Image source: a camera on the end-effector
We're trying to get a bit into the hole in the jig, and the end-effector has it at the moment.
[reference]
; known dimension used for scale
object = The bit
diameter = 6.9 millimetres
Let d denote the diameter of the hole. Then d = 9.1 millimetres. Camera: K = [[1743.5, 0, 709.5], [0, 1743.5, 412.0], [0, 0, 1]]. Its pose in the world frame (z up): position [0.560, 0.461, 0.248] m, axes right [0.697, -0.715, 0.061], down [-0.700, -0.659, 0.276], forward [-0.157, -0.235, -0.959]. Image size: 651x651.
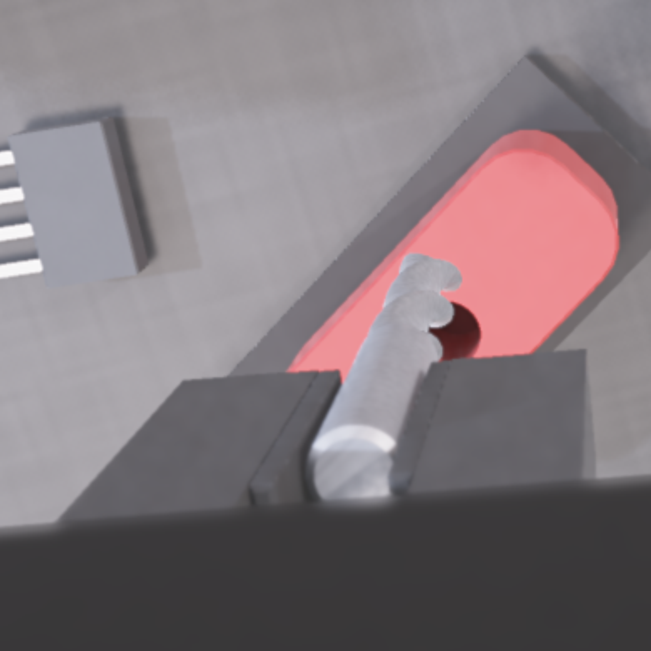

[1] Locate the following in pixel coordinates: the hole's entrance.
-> (446, 334)
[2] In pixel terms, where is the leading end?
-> (432, 272)
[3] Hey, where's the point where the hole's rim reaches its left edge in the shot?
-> (411, 335)
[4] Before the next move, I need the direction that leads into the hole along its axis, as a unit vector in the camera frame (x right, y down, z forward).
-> [-0.06, -0.28, 0.96]
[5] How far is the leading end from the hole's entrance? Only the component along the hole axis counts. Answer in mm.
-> Unclear from nearly end-on: about 13 to 37 mm. A side view would help.
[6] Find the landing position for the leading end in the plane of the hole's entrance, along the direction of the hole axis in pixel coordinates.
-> (455, 221)
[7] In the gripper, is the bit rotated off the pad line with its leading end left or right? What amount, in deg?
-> Left, 1.4 degrees
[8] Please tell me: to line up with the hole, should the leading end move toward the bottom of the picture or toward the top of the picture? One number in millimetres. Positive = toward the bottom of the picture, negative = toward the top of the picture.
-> +15.0
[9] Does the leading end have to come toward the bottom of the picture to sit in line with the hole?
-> Yes
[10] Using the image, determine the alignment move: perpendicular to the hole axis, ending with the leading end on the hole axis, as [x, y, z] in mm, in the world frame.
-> [-12.0, -9.2, 0.0]
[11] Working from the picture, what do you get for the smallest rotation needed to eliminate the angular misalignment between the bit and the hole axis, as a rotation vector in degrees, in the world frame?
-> [0, -2, 0]
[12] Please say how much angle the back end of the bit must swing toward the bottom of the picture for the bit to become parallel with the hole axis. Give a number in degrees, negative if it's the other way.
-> +0.9
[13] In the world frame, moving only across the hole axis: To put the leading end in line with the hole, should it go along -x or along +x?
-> -x
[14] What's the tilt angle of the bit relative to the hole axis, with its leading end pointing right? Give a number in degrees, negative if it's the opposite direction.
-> -1.4
